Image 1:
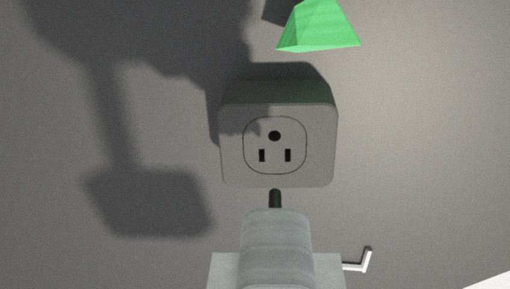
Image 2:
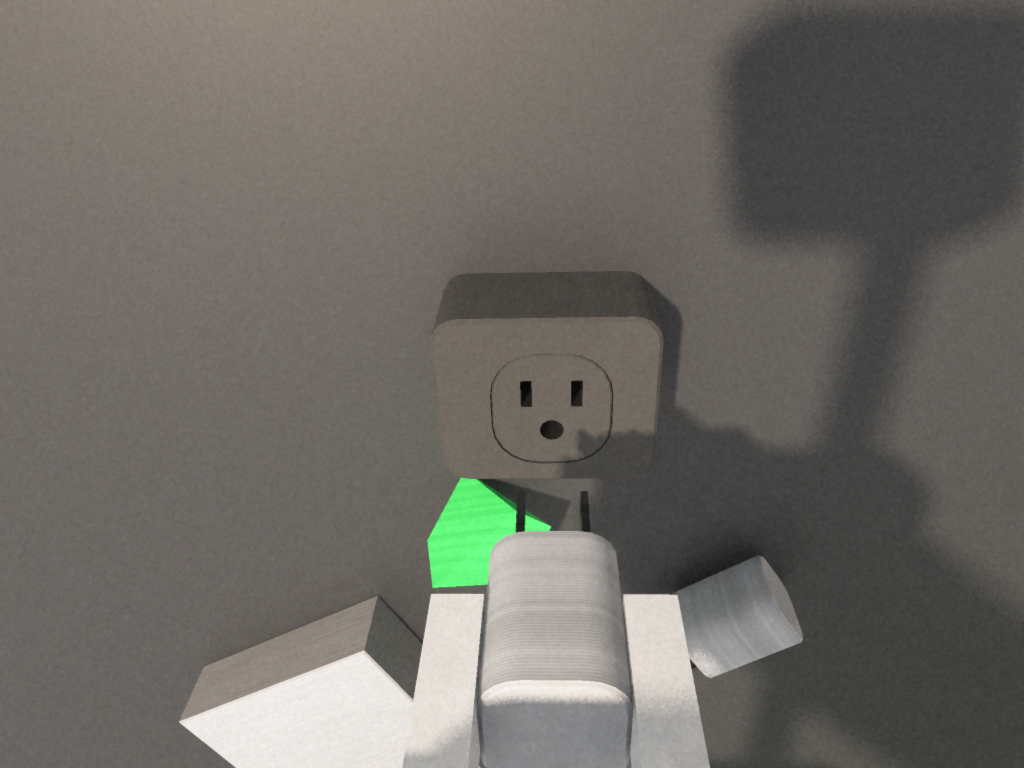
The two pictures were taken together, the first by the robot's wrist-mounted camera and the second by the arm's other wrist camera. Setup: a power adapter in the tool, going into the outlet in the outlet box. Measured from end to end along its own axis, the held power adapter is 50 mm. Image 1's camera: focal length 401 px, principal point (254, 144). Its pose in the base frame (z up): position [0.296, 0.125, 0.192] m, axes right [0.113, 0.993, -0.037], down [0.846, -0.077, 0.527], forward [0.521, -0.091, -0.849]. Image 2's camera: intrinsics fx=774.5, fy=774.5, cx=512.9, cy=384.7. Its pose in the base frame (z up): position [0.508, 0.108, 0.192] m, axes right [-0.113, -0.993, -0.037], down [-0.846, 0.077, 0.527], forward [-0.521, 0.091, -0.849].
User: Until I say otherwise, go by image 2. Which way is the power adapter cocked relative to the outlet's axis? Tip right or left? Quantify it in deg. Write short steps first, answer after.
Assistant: Tip at (552, 520)
30 mm back along its center line: (553, 636)
If it were straight, that would be at (553, 636)
The difference has a component of 0.2 px left
At about 5.72 px/mm, that's 0.2 / 5.72 = 0.0 mm
Its tail end leans asin(0.0 / 30) = 0° that way
=> 0 degrees
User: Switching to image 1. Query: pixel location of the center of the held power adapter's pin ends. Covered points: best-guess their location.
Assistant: (275, 204)
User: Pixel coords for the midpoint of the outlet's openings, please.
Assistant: (274, 146)
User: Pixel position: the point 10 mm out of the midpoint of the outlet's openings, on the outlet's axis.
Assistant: (274, 158)
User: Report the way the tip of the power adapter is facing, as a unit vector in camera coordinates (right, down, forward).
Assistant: [0.04, -0.53, 0.85]
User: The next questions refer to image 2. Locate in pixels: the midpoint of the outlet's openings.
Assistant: (551, 411)
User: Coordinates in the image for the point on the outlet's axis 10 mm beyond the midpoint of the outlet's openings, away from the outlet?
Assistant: (551, 433)
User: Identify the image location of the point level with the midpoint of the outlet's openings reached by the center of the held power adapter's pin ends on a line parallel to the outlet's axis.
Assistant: (551, 409)
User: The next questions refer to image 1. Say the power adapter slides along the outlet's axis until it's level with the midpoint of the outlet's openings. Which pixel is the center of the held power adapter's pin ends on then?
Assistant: (274, 147)
